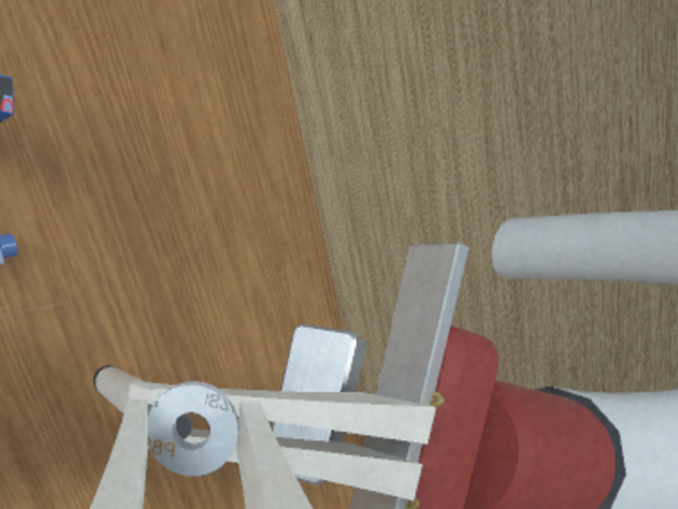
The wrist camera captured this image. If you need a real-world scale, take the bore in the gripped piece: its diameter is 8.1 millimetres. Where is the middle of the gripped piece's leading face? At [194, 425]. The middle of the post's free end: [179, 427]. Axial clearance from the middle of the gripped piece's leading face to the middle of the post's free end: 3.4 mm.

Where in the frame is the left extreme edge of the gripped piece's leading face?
[150, 423]
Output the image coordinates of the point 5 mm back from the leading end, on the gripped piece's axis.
[192, 429]
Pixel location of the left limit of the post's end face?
[168, 427]
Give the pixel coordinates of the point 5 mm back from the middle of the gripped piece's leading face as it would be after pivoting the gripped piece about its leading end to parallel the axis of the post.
[200, 428]
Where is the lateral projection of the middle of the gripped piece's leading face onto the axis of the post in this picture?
[183, 429]
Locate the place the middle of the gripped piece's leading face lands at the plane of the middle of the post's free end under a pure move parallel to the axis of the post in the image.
[190, 422]
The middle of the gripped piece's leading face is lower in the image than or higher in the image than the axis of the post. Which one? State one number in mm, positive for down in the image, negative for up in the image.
-0.9
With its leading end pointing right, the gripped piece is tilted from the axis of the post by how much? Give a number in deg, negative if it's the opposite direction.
21
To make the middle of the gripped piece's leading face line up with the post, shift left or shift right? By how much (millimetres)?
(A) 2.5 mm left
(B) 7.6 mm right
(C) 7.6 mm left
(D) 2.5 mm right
A
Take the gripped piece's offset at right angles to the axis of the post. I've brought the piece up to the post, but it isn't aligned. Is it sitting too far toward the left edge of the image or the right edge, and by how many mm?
The right edge, 2.5 mm
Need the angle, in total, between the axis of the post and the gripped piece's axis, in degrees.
21°
